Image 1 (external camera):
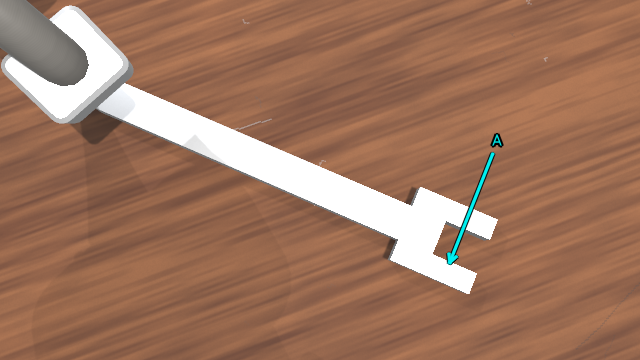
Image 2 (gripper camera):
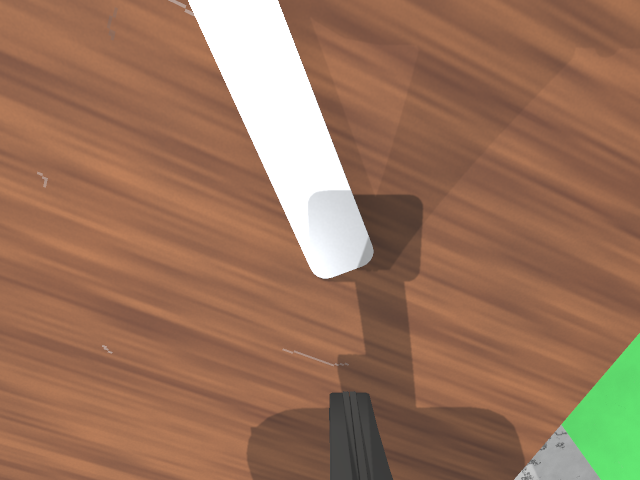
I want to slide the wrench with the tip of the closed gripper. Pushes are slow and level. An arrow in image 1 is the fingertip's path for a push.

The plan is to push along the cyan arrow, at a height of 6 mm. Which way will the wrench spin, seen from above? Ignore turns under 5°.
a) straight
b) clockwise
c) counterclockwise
b
